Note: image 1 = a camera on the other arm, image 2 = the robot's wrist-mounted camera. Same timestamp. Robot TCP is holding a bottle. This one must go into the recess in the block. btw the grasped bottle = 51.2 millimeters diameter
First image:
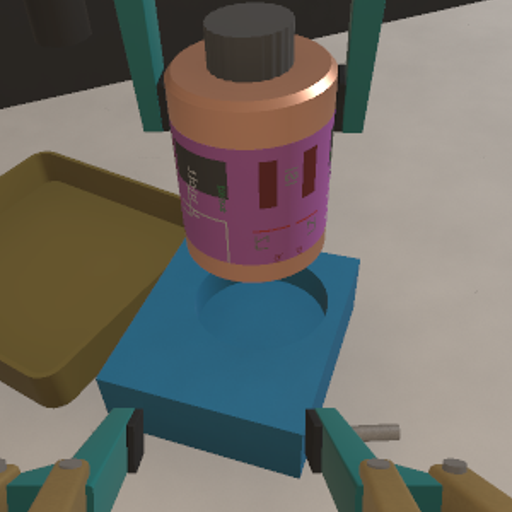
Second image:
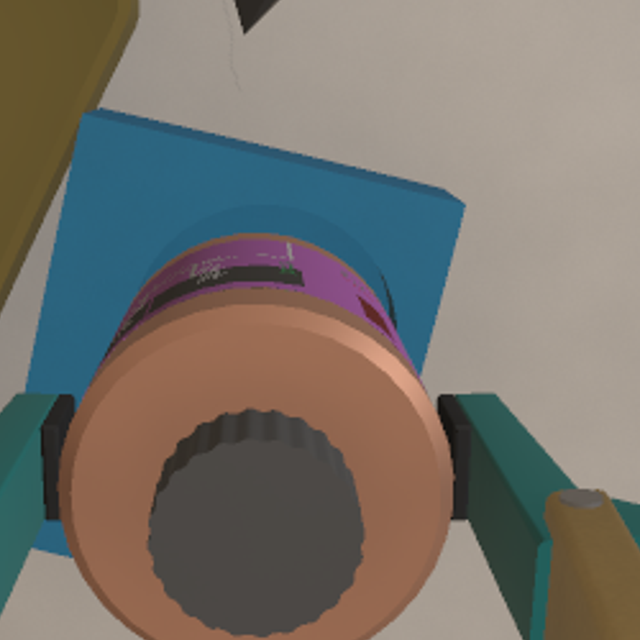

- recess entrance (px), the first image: (260,299)
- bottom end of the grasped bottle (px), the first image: (255,239)
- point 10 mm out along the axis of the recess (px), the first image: (260,281)
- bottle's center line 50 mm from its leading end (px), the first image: (251,112)
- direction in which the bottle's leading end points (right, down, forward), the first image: [0.06, 0.67, 0.74]
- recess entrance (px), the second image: (263,337)
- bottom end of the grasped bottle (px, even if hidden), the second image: (256,372)
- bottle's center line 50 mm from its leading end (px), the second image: (256,465)
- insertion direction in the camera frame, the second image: [0.00, -0.16, 0.99]
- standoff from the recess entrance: 30.2 mm
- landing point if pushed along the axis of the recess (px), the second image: (256,334)
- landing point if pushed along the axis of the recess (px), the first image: (257,298)
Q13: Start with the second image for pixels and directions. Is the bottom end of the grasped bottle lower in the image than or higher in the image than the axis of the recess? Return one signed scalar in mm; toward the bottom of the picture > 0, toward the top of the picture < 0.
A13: -0.7
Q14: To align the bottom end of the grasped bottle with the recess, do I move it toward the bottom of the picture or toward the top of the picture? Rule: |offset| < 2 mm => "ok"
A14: ok
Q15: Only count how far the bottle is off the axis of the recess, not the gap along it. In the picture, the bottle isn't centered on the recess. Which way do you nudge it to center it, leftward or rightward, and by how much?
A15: Rightward, 1.6 mm
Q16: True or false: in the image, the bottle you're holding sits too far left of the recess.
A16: True
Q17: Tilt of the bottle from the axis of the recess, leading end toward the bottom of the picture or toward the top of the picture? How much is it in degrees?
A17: 0°
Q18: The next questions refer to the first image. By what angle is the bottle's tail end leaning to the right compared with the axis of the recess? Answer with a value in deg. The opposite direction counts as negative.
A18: 0
